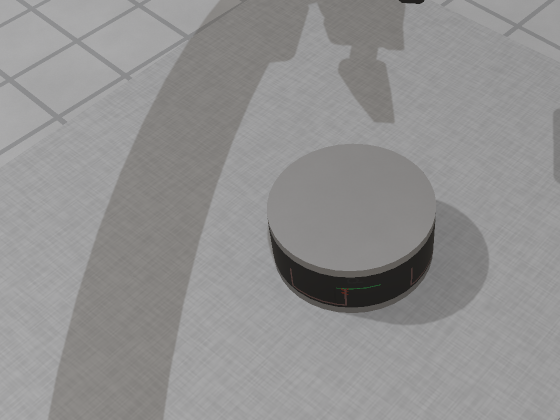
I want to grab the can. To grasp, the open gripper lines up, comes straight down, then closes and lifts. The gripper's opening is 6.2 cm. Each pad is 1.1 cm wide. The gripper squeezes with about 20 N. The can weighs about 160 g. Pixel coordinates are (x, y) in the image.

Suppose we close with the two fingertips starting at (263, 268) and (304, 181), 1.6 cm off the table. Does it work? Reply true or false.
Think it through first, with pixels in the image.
Way in: a finger hits the can at (303, 156).
Answer: false
